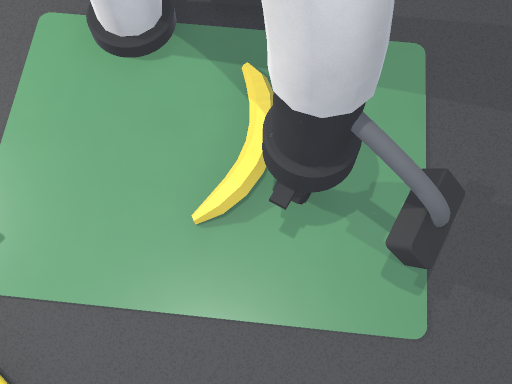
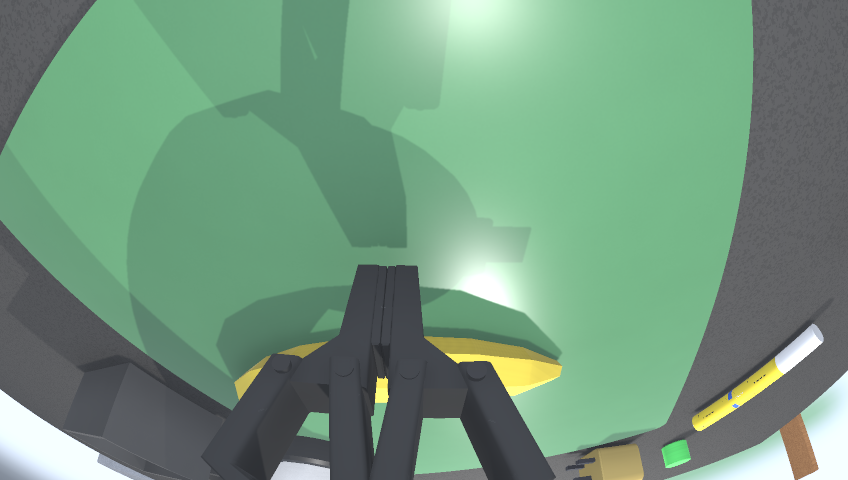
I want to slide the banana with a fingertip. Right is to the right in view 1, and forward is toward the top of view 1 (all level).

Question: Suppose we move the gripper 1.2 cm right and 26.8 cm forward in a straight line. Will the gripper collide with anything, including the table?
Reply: Yes.
